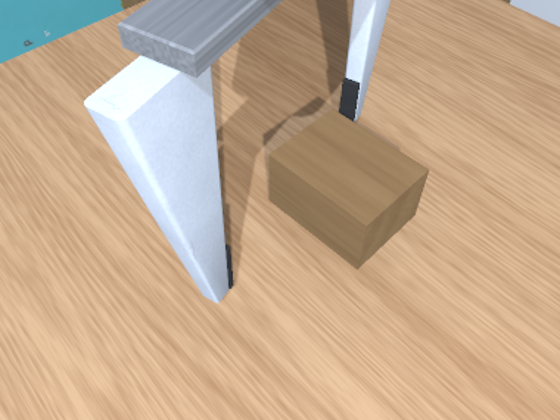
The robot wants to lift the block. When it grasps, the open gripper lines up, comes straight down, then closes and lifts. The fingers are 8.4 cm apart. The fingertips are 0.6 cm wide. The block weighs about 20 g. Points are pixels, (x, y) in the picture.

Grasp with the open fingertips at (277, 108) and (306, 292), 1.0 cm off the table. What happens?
It slips out as the fingers close.
